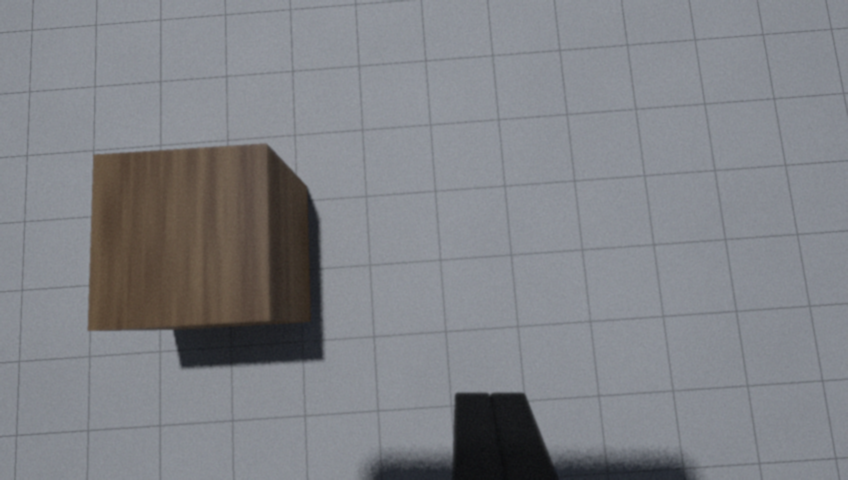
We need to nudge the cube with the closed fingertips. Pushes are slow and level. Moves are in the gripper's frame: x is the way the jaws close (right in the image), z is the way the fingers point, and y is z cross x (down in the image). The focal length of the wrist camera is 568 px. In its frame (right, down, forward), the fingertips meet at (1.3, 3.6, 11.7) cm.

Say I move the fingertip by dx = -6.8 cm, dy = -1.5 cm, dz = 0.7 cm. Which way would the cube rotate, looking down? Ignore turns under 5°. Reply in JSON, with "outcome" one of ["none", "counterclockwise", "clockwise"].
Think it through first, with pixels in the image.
The push goes from (488, 413) to (168, 332).
In the image, it goes mostly left.
The center of mass is at (214, 247). Projected to the push's height, it's at (223, 250).
The push's line passes below the center of mass.
Pushing left, below the center of mass, turns it clockwise.
Answer: {"outcome": "clockwise"}
